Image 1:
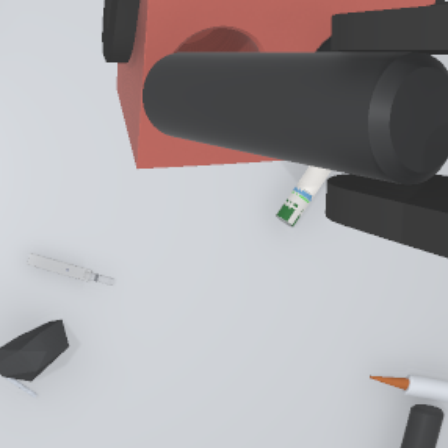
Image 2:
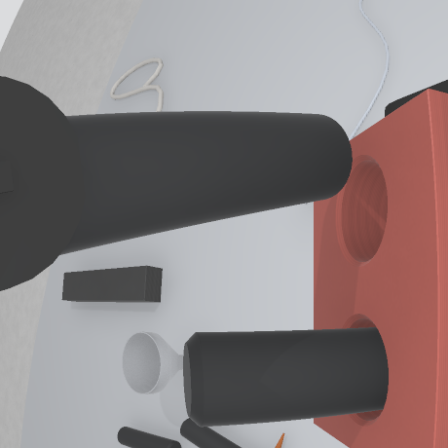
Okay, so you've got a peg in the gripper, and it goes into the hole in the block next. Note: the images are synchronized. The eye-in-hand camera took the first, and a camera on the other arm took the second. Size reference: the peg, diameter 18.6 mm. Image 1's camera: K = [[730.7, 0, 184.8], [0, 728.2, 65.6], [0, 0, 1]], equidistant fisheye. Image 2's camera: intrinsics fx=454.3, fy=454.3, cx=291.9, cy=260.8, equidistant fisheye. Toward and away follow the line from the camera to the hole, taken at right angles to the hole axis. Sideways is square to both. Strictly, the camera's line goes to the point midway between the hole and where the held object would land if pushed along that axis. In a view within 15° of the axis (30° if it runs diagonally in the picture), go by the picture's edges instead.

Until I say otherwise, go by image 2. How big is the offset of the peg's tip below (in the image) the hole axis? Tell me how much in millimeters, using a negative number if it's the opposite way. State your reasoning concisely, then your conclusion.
Leading end at (321, 156), hole at (358, 210)
Gap along the axis ≈ 8.5 mm
Pushed straight in, it lands at (357, 161)
Its miss has a component of 49.2 px toward the top of the picture
Scale that way ≈ 4.5 px/mm
Offset = 49.2 / 4.5 = 10.9 mm
Answer: -10.9

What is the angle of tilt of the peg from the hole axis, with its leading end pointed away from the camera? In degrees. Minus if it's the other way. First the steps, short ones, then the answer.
If it were straight, the peg would be seen about 68° from end-on
It's seen about 38° from end-on
Its back end leans 68 - 38 = 30° nearer to the camera, so its leading end points further from the camera
Answer: 30

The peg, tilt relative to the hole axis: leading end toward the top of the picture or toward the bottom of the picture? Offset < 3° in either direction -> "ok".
up

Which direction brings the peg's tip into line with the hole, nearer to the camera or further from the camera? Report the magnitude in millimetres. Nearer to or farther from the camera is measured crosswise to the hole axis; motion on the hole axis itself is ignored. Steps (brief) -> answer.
Image 2: leading end at (321, 156), hole at (358, 210)
Image 1: leading end at (176, 94), hole at (217, 73)
Let g be the gap along the axis, d the offset away from image 2's camera, and s the offset downward in image 2
s ≈ -10.9 mm
In image 2 it looks 8.7 mm out along the axis: 0.89 g + 0.46 d + 0.03 s = 8.7
In image 1 it looks -10.0 mm across the axis (right is positive): -0.69 d + 0.72 s = -10.0
Solving: g = 8.5 mm, d = 3.1 mm
Answer: 3.1 mm nearer
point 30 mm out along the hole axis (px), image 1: (253, 147)
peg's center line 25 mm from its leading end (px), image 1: (237, 100)
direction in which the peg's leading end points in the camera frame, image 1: [-0.47, -0.01, 0.88]
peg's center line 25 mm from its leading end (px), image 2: (235, 163)
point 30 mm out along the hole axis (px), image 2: (222, 201)
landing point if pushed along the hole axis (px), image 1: (169, 75)

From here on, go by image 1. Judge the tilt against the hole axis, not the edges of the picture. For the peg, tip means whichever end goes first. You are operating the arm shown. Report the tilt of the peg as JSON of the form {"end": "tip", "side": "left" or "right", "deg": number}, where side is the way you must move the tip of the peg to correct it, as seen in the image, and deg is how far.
{"end": "tip", "side": "right", "deg": 26}

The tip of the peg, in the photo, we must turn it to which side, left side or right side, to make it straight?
right
